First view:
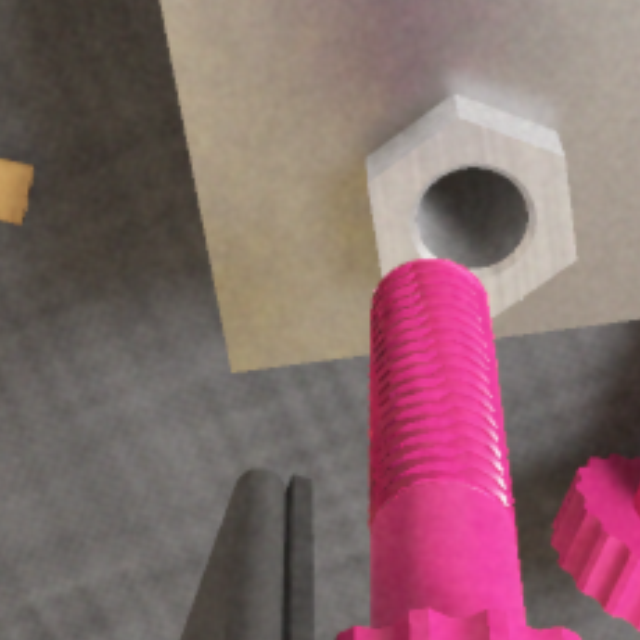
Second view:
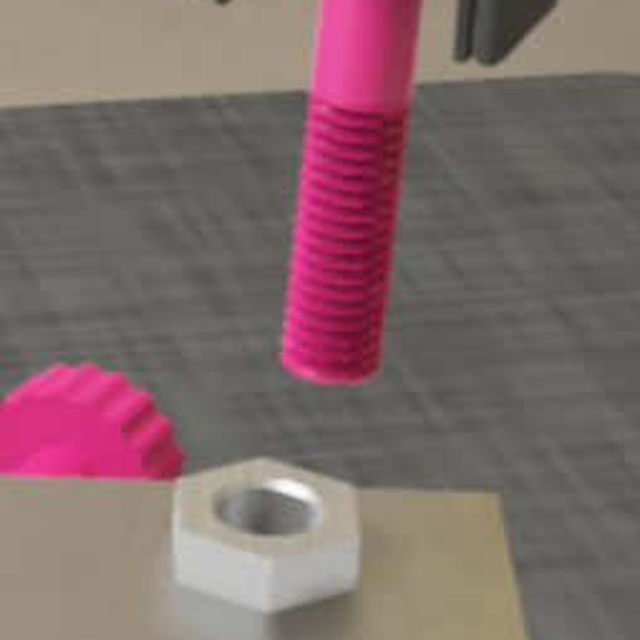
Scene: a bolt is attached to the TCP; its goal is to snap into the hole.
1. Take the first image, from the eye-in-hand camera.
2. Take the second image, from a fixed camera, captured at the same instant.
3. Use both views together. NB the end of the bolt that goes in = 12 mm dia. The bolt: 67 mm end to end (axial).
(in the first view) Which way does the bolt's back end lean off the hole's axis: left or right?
left
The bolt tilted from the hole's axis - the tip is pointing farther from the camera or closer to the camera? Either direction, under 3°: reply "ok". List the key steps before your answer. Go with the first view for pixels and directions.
Tip at (429, 306)
30 mm back along its center line: (440, 508)
If it were straight, that would be at (450, 480)
The difference has a component of 26.5 px farther from the camera
At about 10.5 px/mm, that's 26.5 / 10.5 = 2.5 mm
Its back end leans asin(2.5 / 30) = 5° that way, so its tip points closer to the camera
Answer: closer
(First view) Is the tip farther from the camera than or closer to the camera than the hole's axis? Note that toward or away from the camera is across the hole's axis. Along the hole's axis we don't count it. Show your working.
The first view: tip at (429, 306), hole at (472, 221)
The second view: tip at (329, 365), hole at (267, 507)
Let g be the gap along the axis, d the offset away from the first view's camera, and s the offset to the right in the first view
s ≈ -5.8 mm
In the first view it looks 7.4 mm out along the axis: 0.43 g + 0.9 d + 0.03 s = 7.4
In the second view it looks 17.2 mm out along the axis: 0.87 g + 0.49 d - 0.05 s = 17.2
Solving: g = 20.1 mm, d = -1.2 mm
Answer: closer
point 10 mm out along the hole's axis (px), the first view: (480, 262)
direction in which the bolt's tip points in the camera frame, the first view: [0.04, -0.40, 0.92]
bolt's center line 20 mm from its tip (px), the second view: (348, 205)
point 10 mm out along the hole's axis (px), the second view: (273, 434)
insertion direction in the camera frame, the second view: [-0.08, 0.88, 0.47]
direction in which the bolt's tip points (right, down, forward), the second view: [-0.11, 0.91, 0.39]
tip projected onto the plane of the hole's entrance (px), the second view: (316, 513)
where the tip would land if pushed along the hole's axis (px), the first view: (418, 219)
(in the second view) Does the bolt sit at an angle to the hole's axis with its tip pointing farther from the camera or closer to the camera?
closer
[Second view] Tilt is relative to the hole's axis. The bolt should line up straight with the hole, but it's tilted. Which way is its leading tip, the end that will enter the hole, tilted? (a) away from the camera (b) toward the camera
b
